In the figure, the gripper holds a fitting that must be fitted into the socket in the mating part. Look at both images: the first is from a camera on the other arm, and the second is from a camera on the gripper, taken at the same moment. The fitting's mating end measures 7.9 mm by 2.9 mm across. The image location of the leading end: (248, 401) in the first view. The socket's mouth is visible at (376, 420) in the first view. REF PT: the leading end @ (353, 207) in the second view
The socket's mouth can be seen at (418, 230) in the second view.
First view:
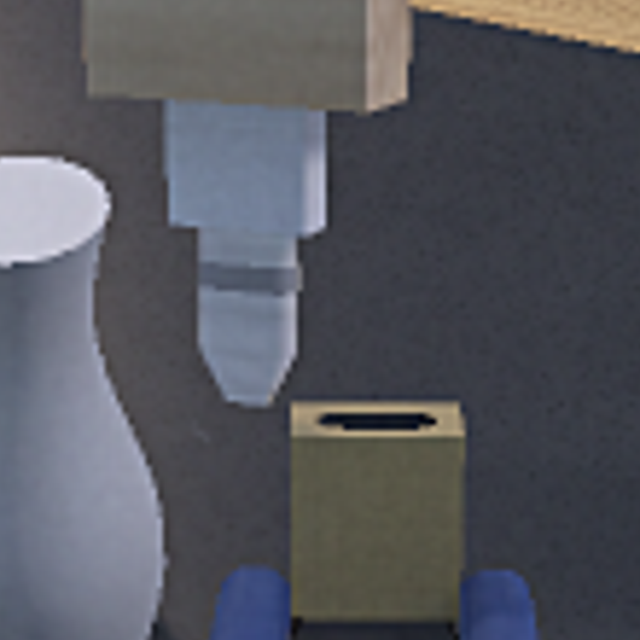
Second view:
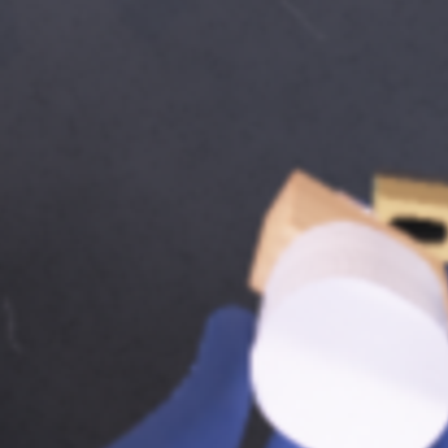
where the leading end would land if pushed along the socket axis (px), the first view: (248, 411)
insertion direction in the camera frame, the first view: [0.00, 0.93, 0.36]
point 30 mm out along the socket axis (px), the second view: (425, 286)
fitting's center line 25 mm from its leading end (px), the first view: (246, 66)
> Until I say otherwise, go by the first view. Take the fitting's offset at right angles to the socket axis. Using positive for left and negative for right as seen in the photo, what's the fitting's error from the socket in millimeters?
+10 mm
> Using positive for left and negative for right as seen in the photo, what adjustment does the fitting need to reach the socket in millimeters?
-10 mm
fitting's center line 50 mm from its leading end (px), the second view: (354, 290)
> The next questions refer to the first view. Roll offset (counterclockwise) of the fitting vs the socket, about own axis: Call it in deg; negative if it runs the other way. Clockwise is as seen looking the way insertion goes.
-23
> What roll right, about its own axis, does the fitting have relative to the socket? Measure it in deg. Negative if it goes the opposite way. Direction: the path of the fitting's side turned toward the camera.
-23
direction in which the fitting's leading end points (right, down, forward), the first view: [0.00, 0.95, 0.32]
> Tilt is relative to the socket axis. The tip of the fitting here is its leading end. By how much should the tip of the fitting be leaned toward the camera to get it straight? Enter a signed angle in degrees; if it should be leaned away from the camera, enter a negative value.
-2°
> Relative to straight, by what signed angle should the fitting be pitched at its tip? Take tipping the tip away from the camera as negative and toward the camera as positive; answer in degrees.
-2°
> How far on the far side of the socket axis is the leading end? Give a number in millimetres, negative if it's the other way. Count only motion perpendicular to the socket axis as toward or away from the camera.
+2
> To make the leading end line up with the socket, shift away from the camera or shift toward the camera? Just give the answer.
toward
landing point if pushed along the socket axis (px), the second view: (353, 206)
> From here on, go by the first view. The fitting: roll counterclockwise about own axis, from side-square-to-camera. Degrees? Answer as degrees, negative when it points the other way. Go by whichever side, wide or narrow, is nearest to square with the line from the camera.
-25
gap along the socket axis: 1 mm
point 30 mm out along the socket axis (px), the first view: (381, 14)
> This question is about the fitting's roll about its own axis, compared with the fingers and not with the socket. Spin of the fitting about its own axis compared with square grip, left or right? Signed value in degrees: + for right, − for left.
-31
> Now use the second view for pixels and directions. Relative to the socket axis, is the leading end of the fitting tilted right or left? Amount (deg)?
0 deg
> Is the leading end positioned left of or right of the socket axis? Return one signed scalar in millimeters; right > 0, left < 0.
-9
